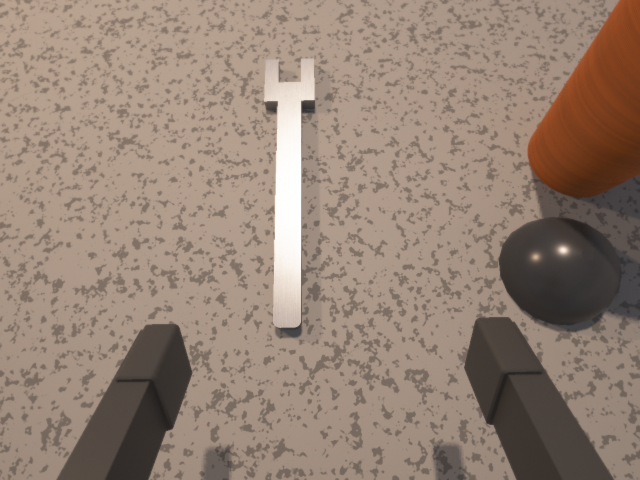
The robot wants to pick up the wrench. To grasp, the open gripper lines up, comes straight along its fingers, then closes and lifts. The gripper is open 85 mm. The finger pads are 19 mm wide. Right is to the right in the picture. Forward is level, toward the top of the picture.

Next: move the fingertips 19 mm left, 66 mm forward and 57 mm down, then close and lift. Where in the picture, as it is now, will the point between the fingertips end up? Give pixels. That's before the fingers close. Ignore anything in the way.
(289, 218)

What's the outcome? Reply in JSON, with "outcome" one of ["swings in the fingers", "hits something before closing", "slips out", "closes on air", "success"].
{"outcome": "slips out"}

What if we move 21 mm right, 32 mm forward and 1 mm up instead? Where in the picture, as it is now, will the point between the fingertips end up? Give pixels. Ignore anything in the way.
(391, 244)

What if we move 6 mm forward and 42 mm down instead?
(327, 338)

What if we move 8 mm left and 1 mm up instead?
(298, 346)

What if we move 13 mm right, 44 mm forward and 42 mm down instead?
(355, 249)

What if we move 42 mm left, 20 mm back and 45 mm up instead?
(87, 448)

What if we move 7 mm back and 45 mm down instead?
(327, 373)

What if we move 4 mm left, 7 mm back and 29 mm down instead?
(317, 372)
